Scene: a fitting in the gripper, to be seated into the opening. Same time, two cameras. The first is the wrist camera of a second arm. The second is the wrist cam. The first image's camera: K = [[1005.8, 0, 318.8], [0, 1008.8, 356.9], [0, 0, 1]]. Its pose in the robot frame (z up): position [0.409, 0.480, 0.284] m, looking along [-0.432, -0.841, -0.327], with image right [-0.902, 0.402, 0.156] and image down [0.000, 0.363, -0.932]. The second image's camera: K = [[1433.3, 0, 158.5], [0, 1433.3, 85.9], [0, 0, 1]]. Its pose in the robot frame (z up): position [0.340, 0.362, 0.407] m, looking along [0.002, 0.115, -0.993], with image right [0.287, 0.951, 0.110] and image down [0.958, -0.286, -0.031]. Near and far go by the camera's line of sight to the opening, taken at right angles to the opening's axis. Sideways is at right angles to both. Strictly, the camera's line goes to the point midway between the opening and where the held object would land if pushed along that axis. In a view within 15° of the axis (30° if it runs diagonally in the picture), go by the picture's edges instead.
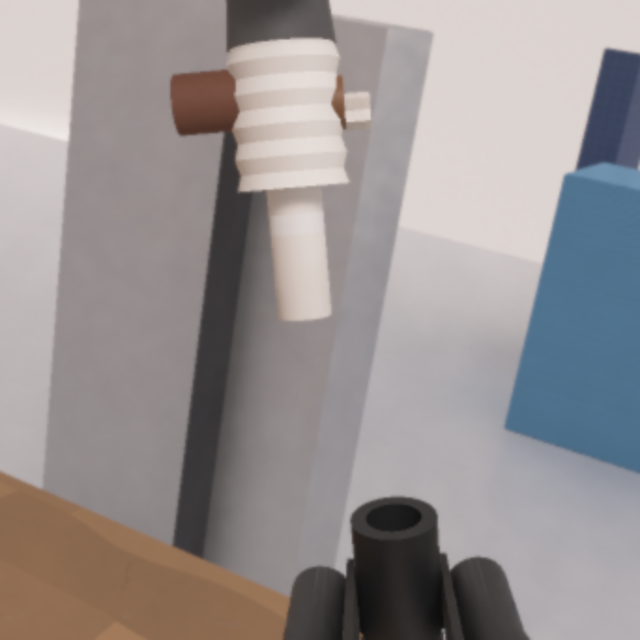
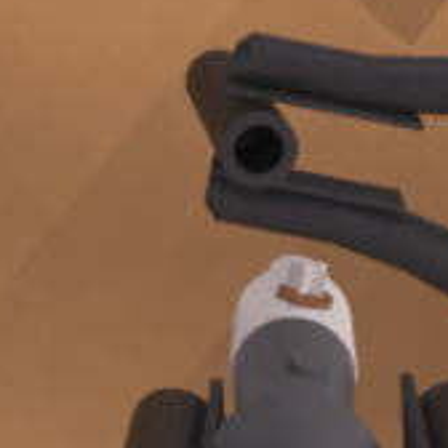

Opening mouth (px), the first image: x=393, y=517
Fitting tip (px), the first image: x=305, y=317
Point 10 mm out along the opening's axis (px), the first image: x=388, y=437
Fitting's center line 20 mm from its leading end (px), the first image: x=288, y=123
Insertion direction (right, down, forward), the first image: [0.09, 0.94, 0.34]
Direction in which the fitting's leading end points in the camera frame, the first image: [0.08, 0.98, 0.17]
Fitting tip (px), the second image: x=291, y=279
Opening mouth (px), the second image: x=258, y=150
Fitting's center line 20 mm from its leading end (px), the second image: x=292, y=345
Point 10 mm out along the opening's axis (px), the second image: x=271, y=171
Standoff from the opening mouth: 25.2 mm
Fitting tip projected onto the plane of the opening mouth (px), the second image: x=256, y=210
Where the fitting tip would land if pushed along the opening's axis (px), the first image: x=325, y=527
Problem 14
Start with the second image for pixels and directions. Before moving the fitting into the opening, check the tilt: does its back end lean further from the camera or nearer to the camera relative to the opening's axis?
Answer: Nearer
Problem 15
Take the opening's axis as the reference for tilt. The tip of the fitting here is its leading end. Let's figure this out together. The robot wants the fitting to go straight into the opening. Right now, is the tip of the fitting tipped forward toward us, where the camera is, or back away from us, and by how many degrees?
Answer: Back away from us, 6 degrees.
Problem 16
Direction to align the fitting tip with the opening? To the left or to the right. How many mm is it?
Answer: 3.9 mm right
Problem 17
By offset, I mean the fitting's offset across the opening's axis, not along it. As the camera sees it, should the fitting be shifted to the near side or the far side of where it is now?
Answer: the near side
